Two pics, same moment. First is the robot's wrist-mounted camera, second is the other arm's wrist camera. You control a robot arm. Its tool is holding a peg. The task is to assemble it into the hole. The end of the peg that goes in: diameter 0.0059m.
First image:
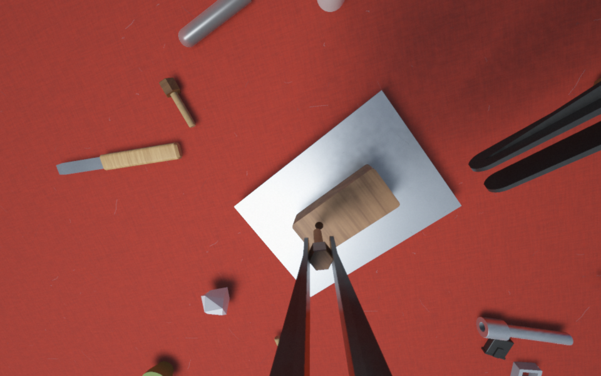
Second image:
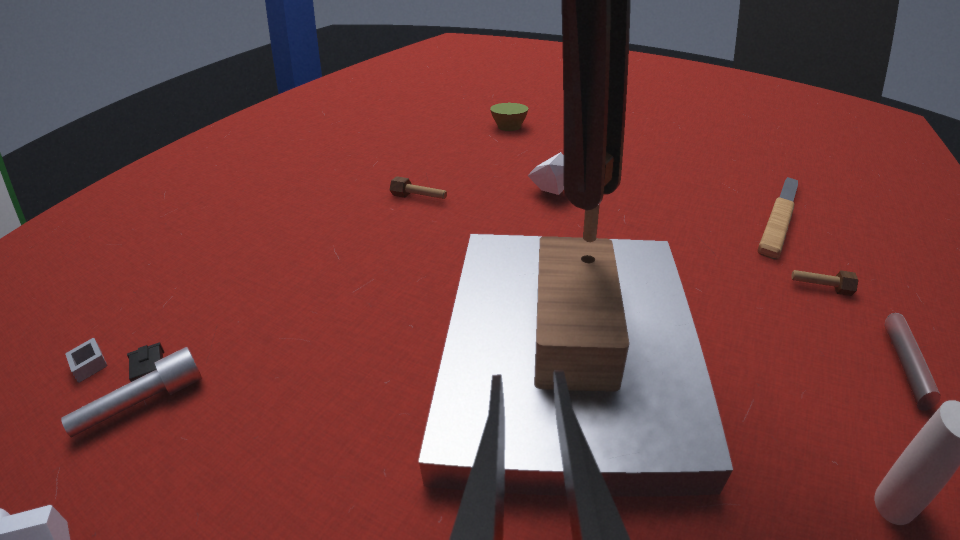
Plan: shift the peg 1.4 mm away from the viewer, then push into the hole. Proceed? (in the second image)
Not yet. That move goes the wrong way. Tilt the peg's tail end 5.7° away from the viewer, pivoting on its leading end. Move the peg 1.4 mm toward the viewer. Then guide it straight in.
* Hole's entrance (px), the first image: x=319, y=225
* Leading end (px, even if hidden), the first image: x=317, y=232
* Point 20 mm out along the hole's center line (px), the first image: x=318, y=237
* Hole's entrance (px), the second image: x=588, y=259
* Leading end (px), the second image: x=589, y=239
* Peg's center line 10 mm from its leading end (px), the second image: x=591, y=220
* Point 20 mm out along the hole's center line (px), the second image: x=591, y=219
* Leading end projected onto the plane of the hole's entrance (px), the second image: x=587, y=257
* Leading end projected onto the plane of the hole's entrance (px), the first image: x=317, y=226
